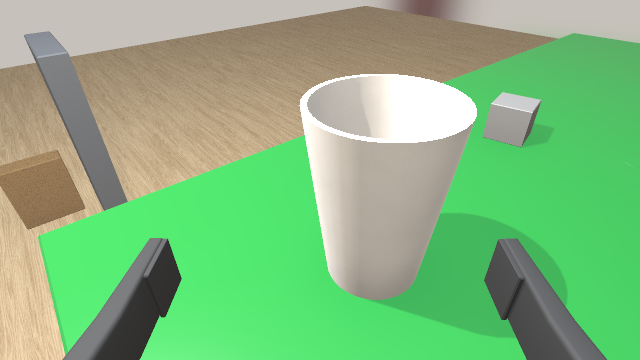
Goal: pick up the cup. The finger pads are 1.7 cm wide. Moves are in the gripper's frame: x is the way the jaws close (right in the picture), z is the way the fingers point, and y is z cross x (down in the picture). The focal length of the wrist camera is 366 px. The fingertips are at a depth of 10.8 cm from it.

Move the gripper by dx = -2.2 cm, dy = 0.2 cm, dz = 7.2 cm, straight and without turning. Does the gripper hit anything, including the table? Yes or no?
Yes

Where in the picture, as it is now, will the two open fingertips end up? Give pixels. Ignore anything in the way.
(182, 146) and (383, 145)

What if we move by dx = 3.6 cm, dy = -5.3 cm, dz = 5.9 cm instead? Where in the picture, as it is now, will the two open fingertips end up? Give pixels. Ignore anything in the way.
(300, 25) and (572, 21)

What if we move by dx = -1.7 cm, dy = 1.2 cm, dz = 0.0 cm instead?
(131, 286) and (424, 287)

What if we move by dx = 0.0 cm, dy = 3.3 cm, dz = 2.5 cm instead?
(216, 271) and (447, 272)

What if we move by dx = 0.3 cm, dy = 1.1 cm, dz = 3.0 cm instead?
(217, 222) and (462, 222)

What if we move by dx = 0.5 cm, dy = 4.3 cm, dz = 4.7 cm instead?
(242, 248) and (441, 249)
